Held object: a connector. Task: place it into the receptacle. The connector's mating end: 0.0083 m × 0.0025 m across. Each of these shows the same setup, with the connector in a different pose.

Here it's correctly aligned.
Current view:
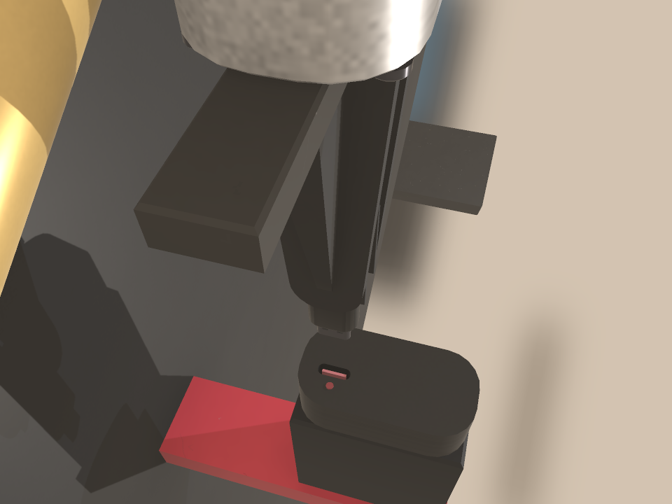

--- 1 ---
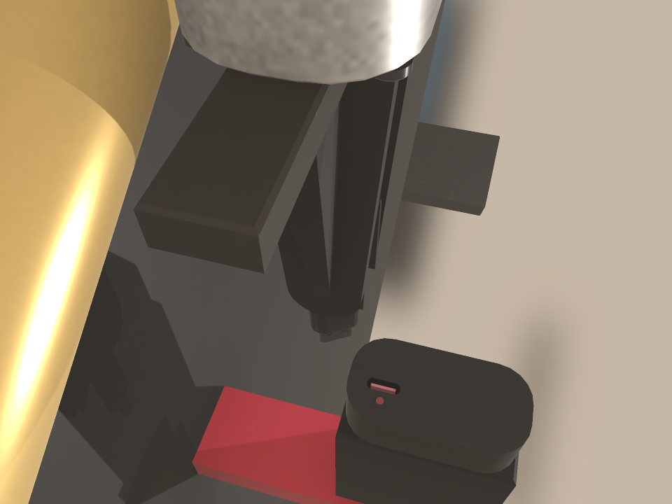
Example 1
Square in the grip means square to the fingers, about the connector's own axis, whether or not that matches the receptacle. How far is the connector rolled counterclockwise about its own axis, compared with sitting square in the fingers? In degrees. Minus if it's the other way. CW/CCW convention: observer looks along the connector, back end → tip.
+31.1
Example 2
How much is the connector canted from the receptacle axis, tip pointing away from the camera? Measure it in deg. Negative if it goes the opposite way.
-1.5
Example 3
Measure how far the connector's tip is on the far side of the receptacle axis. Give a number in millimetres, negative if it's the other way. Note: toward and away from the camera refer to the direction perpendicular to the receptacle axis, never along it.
+2.8
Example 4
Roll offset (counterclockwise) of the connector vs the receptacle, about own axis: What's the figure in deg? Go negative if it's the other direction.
+31.1
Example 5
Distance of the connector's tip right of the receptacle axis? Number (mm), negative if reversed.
-12.8

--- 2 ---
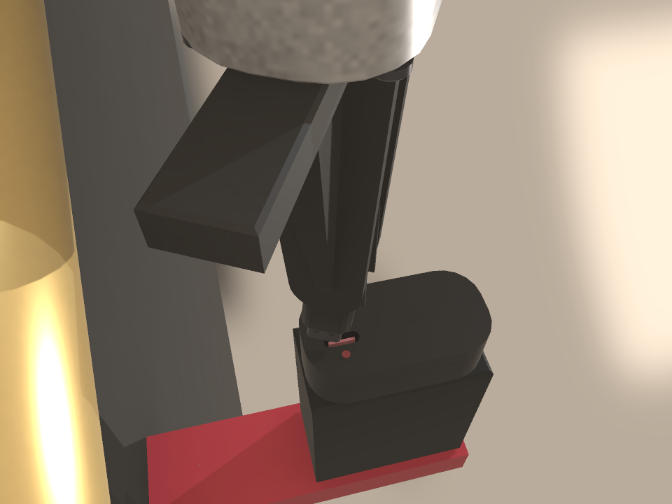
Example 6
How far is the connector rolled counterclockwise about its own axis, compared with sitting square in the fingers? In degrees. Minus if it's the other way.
+5.5
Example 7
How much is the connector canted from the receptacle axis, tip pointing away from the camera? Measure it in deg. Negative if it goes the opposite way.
-1.5
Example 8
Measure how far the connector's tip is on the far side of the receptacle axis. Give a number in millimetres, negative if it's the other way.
-0.6
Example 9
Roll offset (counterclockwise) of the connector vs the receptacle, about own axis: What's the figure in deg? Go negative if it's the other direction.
-23.3
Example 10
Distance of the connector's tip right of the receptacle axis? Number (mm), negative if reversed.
-4.4

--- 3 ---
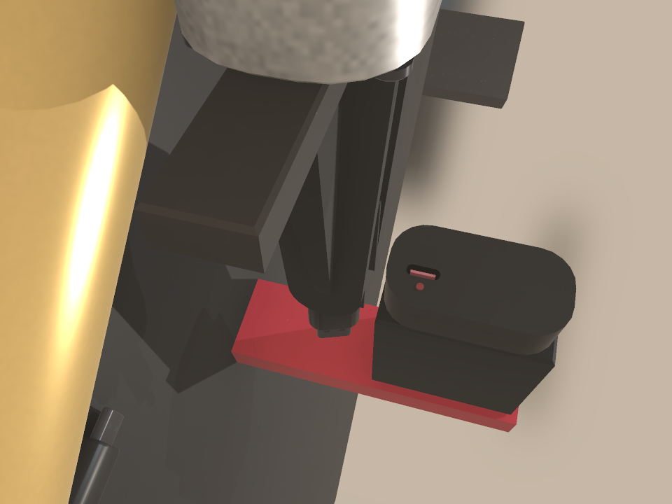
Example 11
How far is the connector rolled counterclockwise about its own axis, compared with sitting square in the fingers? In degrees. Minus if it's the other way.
+21.6
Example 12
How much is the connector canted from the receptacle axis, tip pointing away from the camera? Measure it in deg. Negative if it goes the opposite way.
-9.8
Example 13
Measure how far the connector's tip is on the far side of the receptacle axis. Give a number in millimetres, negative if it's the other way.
-20.0
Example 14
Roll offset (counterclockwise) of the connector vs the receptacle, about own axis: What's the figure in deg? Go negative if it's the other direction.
+21.6
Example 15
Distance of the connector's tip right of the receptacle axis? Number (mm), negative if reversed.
-21.3

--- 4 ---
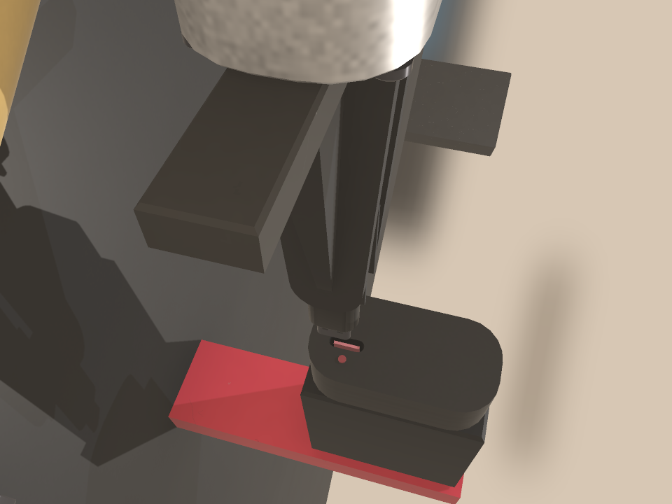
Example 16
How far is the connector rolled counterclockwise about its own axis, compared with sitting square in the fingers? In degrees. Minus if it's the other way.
0.0
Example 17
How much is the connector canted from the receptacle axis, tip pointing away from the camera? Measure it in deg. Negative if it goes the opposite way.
-5.4
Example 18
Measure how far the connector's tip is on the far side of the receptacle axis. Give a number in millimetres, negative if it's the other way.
-0.2
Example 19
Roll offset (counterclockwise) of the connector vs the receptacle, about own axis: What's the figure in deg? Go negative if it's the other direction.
0.0
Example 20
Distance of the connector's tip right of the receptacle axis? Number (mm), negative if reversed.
-3.0

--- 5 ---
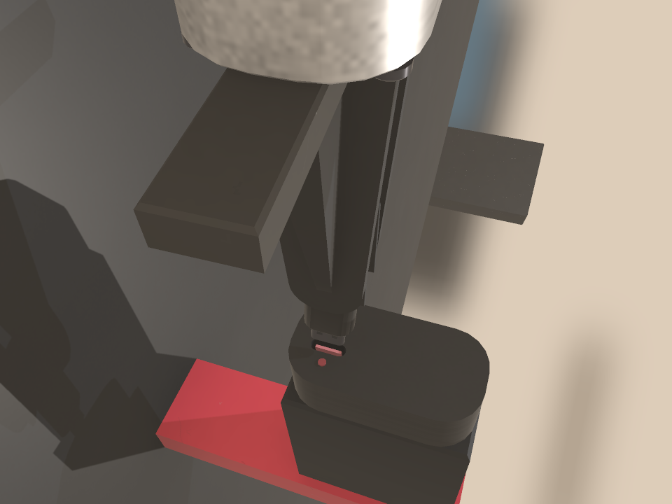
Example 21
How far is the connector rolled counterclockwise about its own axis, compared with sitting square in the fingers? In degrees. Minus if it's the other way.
-0.2
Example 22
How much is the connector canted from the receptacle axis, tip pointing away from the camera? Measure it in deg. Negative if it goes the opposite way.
-1.6
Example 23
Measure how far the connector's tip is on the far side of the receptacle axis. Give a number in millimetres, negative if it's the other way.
+0.3
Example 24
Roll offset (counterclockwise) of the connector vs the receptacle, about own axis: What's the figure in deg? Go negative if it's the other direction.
+3.6
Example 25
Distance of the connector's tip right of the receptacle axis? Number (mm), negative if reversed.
+0.1
